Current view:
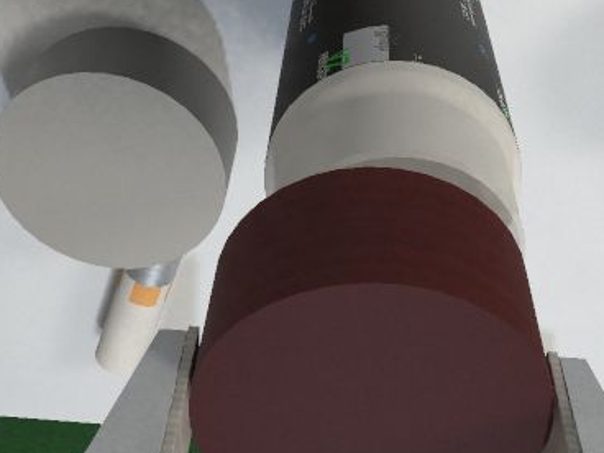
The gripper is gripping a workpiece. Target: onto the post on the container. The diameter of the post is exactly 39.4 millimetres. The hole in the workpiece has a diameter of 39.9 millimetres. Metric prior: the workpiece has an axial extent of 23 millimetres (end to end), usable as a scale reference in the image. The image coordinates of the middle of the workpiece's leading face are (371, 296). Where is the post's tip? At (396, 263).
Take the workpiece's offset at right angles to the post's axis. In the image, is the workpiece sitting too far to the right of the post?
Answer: No
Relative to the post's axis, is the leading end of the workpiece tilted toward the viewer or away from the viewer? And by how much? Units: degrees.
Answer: 0.3° toward
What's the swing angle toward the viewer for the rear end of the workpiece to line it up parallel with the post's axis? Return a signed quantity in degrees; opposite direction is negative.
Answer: 0.3
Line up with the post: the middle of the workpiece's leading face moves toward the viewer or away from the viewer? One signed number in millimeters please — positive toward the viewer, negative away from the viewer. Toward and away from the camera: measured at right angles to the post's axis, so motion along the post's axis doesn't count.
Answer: -3.7
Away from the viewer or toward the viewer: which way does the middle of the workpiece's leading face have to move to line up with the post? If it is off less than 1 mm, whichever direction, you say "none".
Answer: Away
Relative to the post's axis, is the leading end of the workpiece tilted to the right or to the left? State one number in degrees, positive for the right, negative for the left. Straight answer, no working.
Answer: 0.0
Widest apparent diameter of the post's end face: 249 px
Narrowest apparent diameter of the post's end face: 195 px
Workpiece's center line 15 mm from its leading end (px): (371, 375)
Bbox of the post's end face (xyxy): [271, 157, 520, 353]
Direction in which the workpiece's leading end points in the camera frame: [0.00, -0.59, 0.81]
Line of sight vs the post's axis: 38.6°
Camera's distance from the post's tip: 13.8 cm
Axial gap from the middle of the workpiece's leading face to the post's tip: 11.9 mm
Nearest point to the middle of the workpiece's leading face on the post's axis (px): (398, 315)
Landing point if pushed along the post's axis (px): (370, 244)
